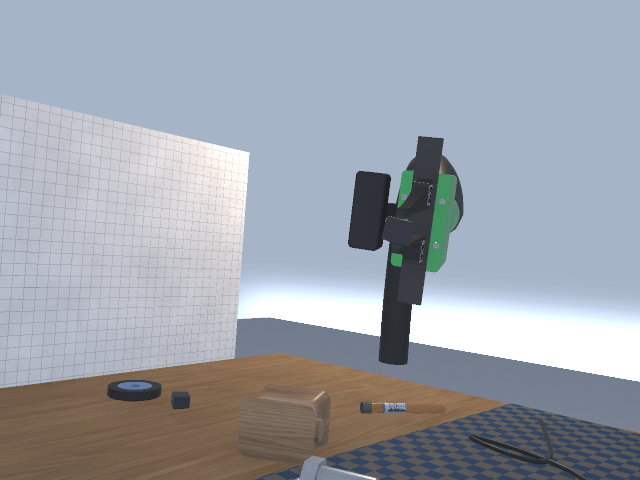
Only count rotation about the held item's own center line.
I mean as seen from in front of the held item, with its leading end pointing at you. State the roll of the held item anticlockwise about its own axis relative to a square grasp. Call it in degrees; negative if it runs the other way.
-8

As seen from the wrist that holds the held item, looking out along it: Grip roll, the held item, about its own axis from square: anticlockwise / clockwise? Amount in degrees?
Anticlockwise, 8°
